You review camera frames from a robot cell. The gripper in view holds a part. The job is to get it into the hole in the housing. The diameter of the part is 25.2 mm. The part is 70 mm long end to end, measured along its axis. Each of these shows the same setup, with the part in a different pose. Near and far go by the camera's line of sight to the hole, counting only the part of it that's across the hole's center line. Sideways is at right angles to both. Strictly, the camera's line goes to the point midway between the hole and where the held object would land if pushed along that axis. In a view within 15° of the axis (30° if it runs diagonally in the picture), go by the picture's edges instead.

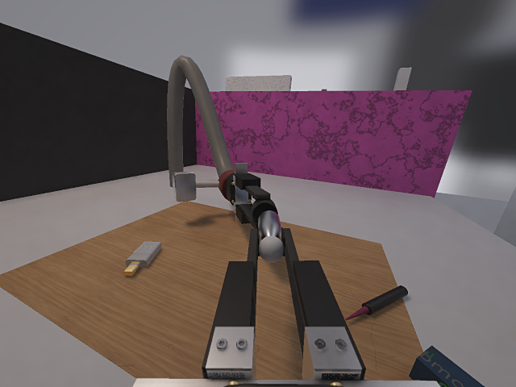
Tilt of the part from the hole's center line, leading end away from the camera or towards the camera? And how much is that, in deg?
Towards, 4 deg

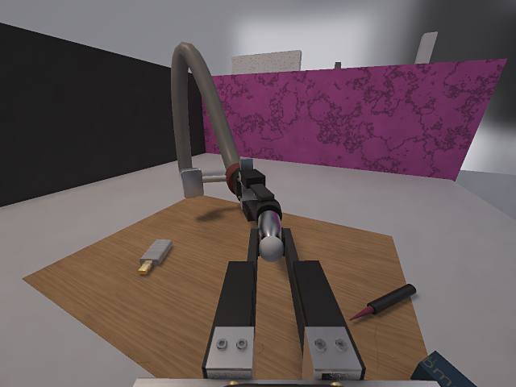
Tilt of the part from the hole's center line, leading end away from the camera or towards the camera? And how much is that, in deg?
0 deg

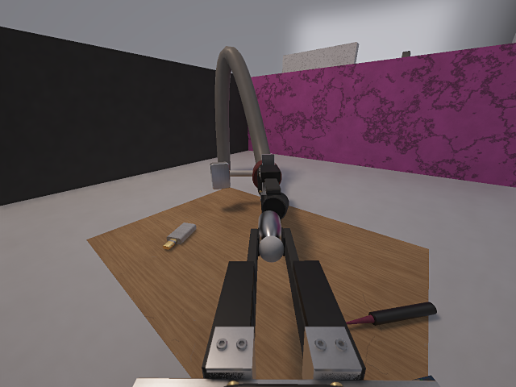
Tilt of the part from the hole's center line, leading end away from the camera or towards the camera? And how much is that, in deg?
Away, 6 deg

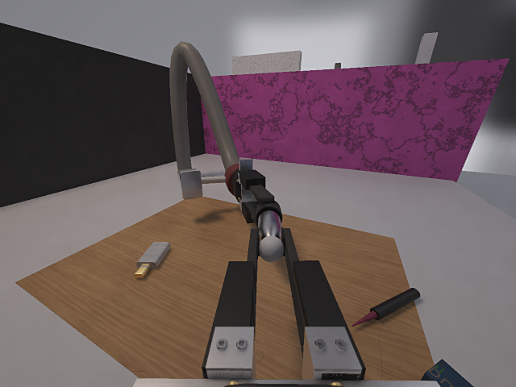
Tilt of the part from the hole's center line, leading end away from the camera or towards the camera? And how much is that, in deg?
0 deg

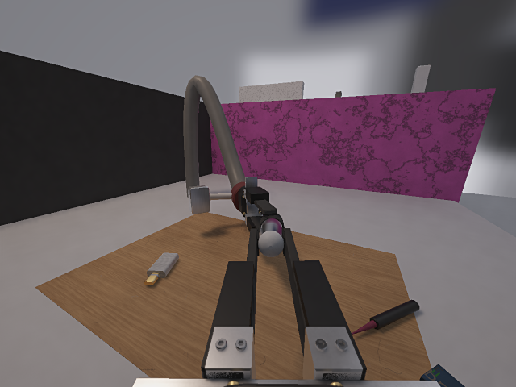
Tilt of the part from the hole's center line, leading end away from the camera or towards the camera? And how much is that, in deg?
Away, 9 deg

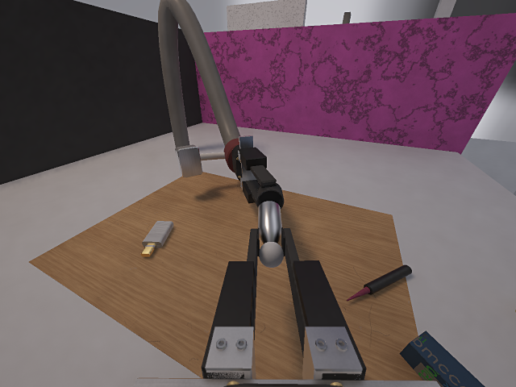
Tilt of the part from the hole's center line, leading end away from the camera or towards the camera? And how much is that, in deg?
Towards, 13 deg

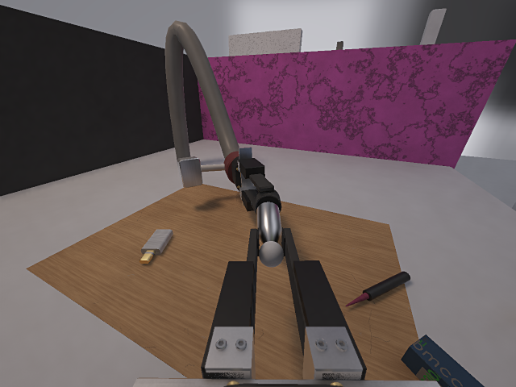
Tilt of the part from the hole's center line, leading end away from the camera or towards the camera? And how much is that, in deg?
Towards, 15 deg

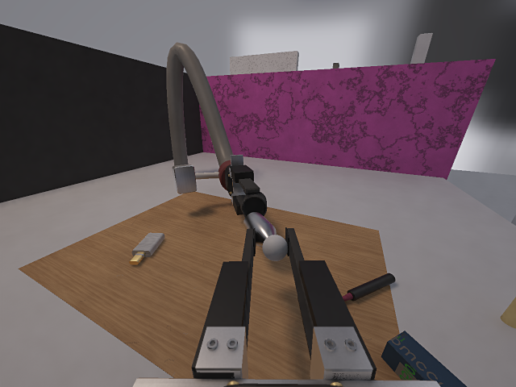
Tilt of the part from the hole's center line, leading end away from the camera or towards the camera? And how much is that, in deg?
Away, 4 deg
